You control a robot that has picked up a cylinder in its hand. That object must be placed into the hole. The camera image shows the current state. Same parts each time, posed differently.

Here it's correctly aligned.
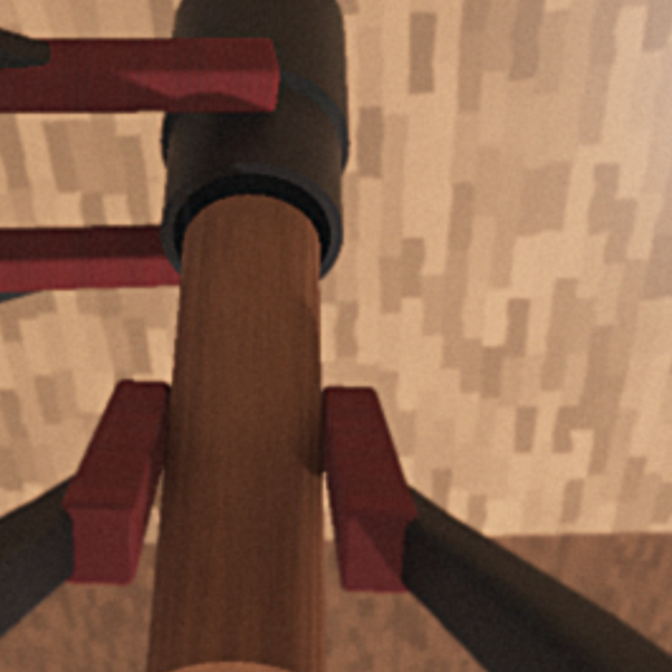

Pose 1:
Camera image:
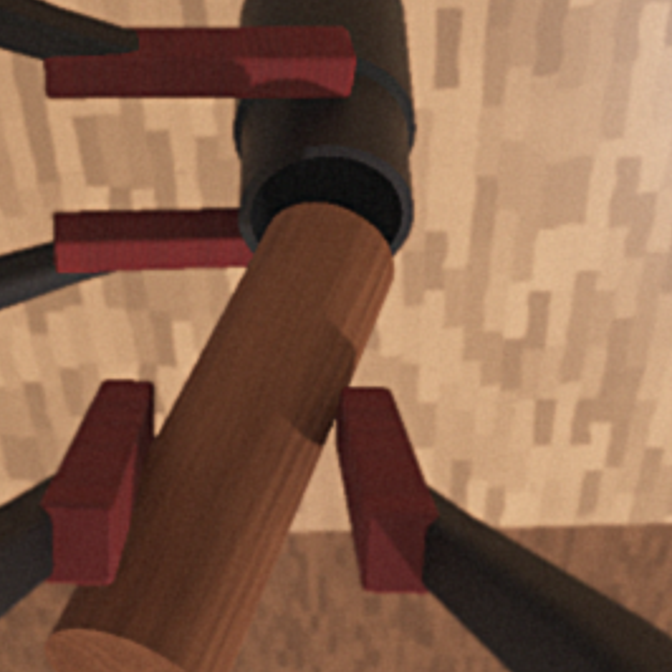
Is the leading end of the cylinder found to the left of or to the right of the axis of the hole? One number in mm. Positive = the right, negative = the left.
0.2
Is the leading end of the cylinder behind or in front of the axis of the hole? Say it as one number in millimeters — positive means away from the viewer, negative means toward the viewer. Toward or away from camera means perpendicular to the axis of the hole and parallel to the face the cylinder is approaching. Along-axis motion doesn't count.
-2.6
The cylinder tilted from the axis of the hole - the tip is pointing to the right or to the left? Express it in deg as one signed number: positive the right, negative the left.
18

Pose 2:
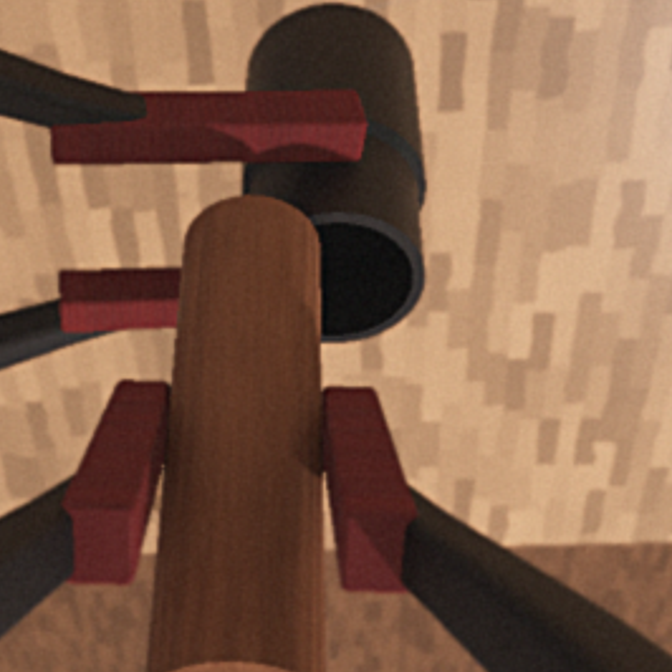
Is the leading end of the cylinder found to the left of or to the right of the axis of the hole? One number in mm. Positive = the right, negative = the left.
-12.2
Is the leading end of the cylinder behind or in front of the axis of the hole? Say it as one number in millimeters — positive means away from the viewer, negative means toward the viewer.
-7.5
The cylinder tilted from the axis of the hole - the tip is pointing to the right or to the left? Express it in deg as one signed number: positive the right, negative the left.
0

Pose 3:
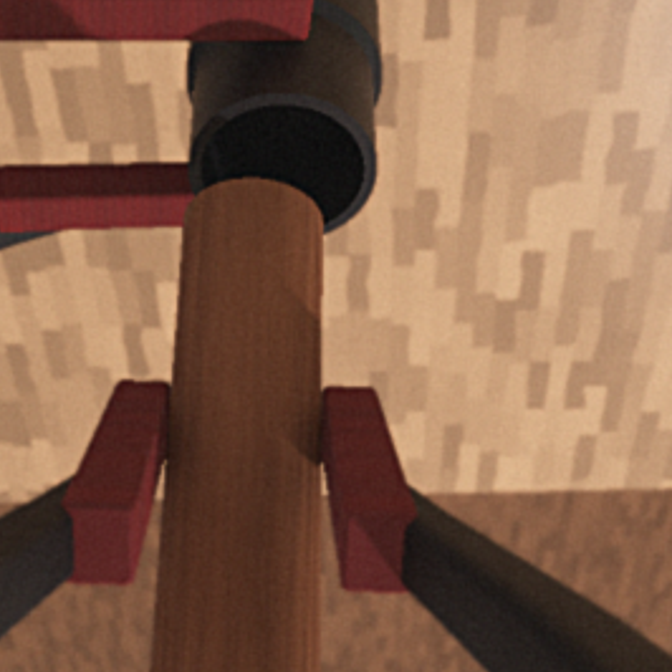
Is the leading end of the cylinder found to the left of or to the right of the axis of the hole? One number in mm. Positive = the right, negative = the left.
-3.9
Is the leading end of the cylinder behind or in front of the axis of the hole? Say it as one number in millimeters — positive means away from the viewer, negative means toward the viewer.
3.9
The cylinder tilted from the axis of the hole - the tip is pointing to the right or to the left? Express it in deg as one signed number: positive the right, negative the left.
0

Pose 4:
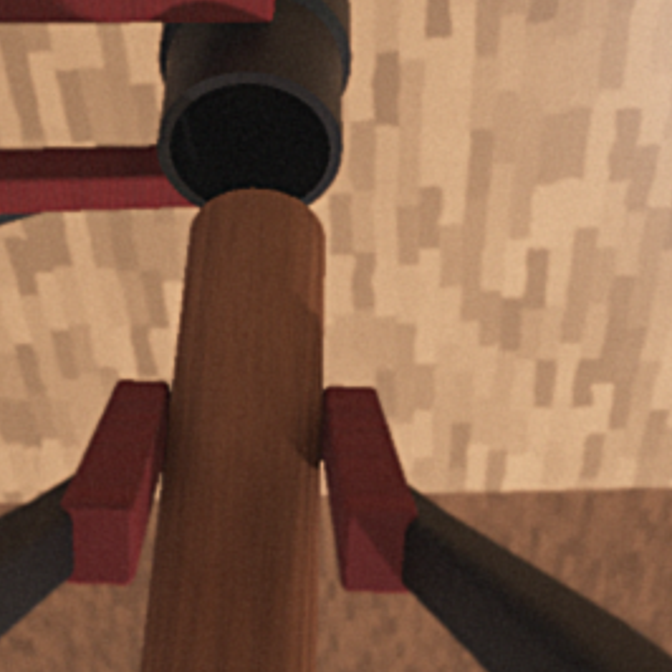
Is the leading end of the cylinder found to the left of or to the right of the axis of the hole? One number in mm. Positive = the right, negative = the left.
1.7
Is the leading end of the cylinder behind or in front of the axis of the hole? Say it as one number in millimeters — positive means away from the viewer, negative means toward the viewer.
6.8
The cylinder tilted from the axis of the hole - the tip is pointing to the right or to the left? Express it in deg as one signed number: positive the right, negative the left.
1

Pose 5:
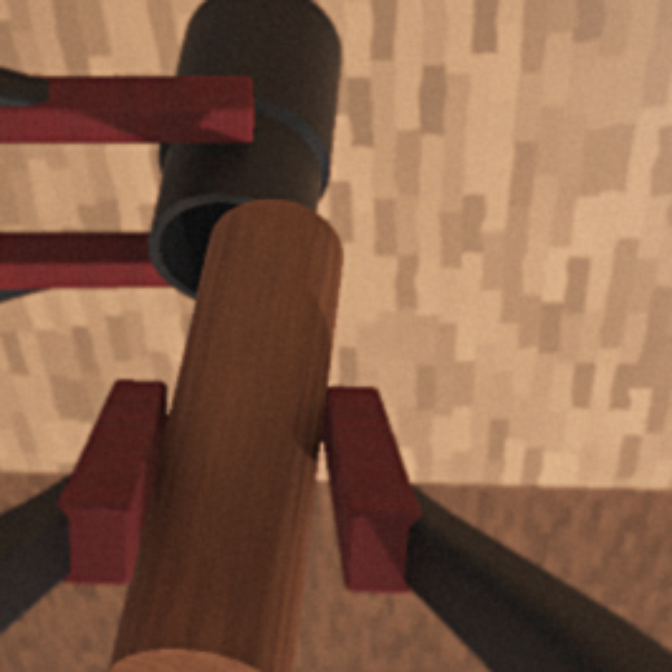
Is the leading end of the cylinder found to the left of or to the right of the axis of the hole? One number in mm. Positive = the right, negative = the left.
6.9
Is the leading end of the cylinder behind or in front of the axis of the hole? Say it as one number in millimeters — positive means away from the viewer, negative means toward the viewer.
-15.2
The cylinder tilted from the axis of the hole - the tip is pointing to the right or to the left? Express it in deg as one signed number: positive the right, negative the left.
2

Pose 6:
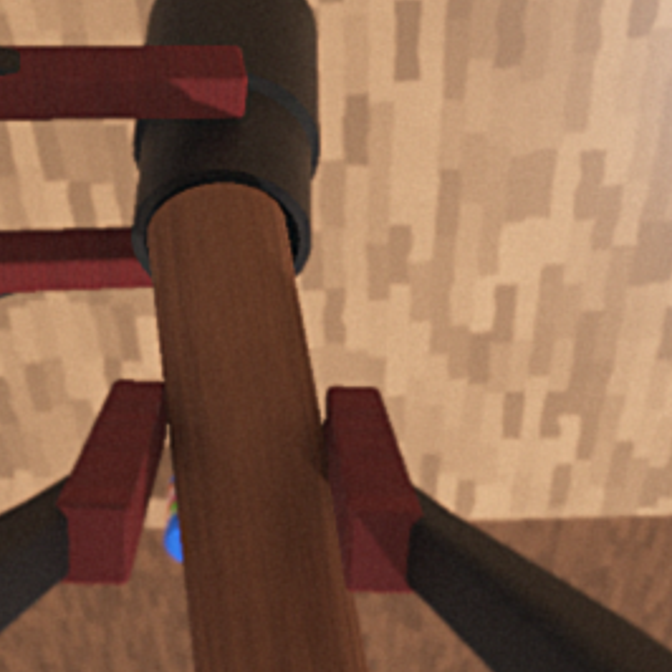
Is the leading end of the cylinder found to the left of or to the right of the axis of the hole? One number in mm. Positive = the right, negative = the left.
-0.8
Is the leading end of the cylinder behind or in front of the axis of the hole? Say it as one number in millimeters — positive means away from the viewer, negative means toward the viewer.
-5.6
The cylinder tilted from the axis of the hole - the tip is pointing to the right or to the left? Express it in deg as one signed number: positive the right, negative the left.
-9
